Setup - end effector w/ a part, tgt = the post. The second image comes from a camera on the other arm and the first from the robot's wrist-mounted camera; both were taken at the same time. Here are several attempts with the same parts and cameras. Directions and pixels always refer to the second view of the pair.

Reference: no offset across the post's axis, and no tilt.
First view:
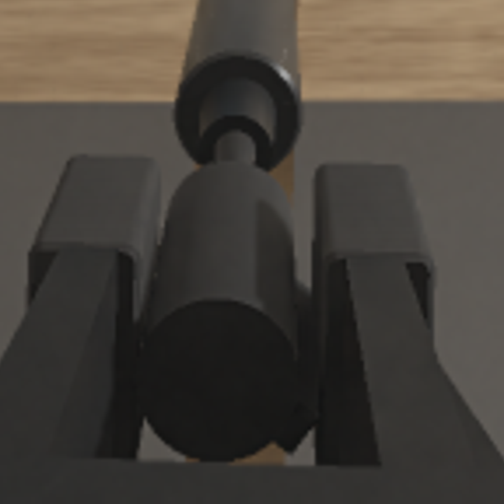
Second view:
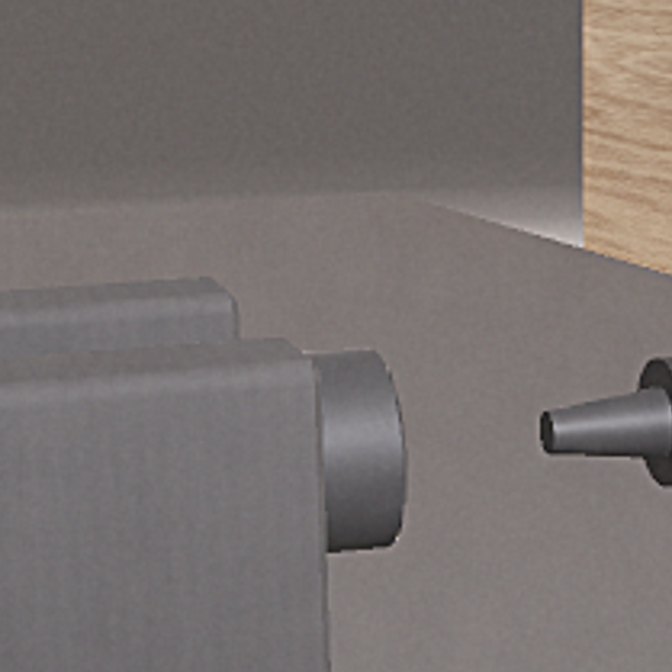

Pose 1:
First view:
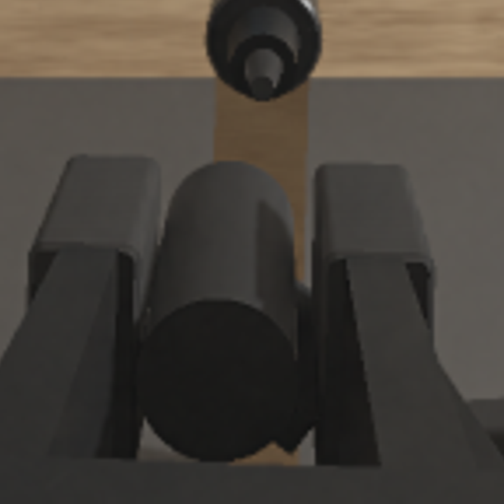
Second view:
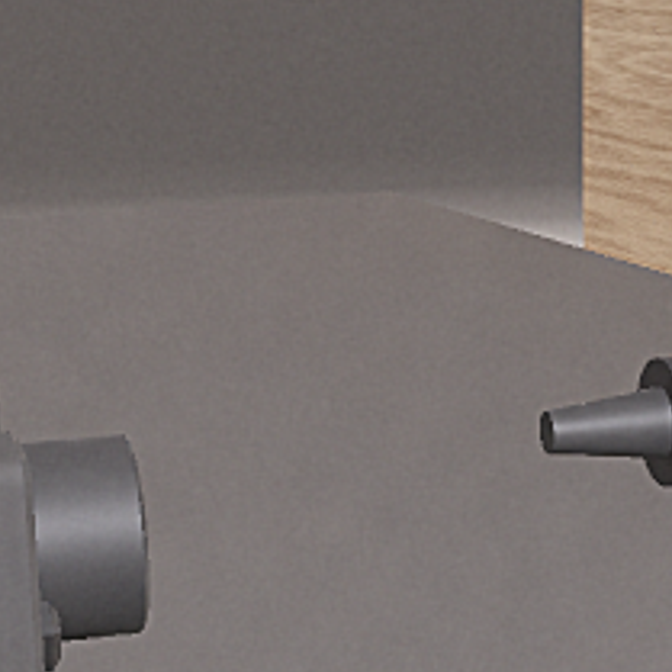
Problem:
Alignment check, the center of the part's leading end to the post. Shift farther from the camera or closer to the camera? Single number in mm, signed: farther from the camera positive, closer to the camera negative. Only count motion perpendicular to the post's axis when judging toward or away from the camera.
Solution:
-4
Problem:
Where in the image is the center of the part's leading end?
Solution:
[134, 532]
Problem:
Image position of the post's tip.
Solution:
[546, 432]

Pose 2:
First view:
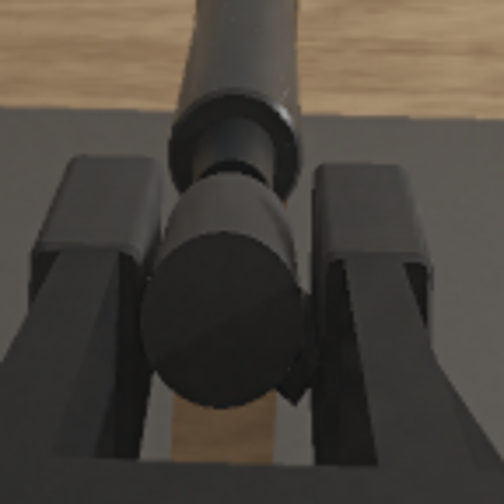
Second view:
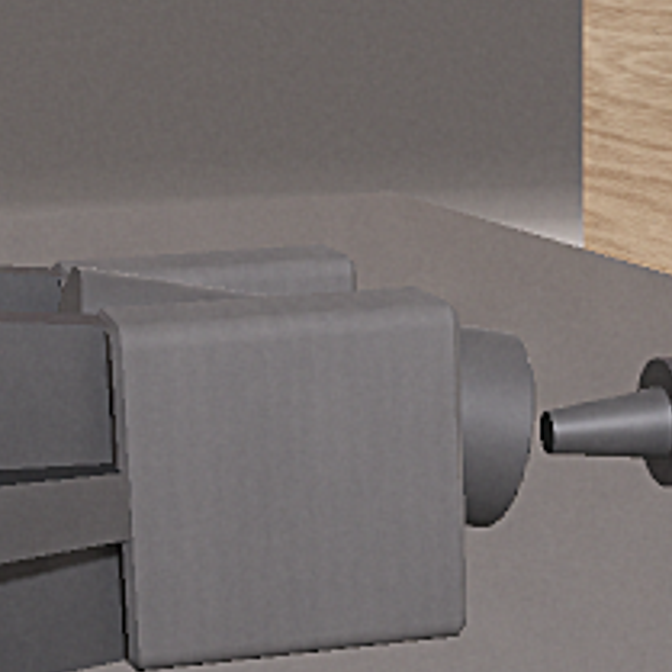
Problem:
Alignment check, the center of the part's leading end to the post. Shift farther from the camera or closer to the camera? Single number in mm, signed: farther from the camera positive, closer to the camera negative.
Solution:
0
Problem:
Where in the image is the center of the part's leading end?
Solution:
[499, 430]
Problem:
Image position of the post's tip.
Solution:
[546, 432]

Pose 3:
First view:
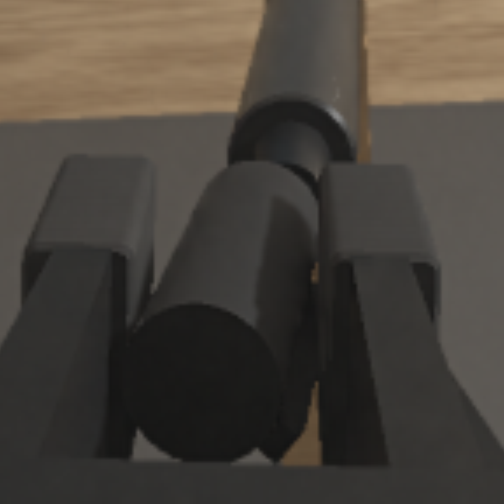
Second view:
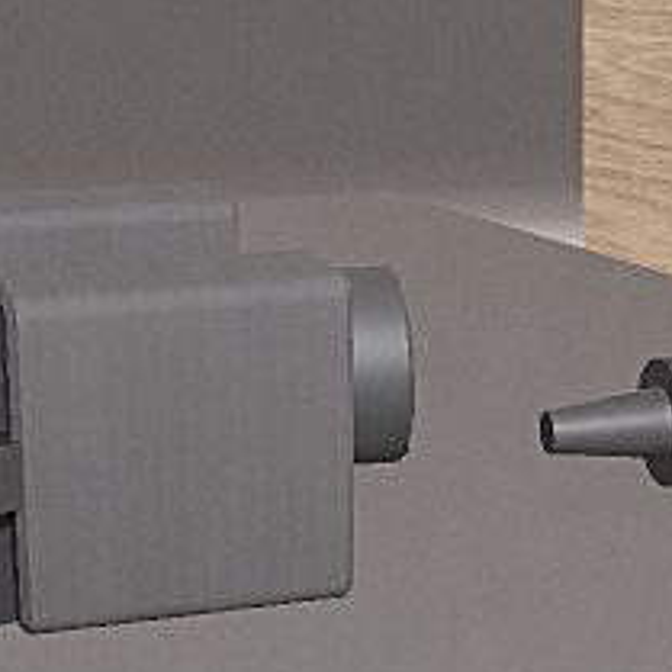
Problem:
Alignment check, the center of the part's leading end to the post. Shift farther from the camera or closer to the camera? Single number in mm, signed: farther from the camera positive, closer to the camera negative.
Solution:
0
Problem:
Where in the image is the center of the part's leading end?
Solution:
[396, 362]
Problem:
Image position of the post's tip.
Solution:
[546, 432]

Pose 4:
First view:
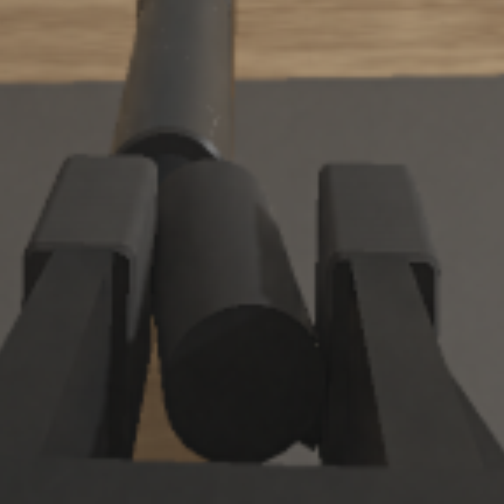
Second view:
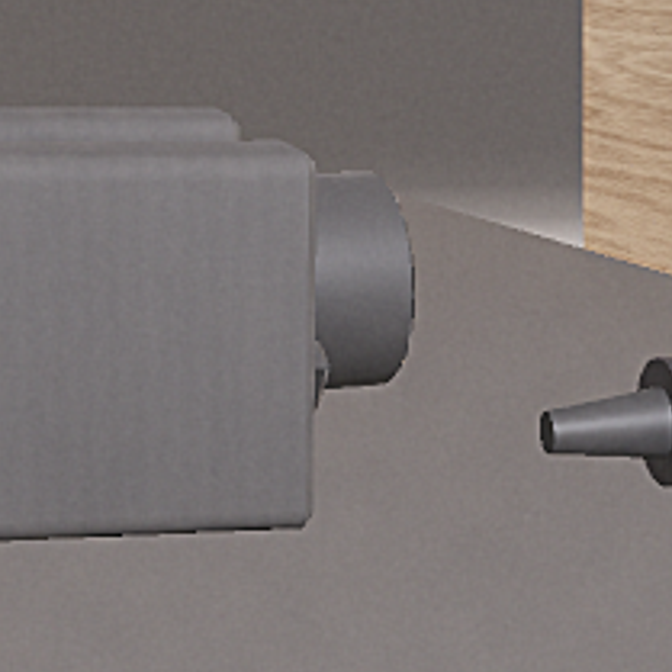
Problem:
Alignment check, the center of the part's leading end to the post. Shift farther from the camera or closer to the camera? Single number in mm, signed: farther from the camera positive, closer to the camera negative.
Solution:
+8
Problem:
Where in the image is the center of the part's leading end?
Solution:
[376, 278]
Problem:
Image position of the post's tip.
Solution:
[546, 432]
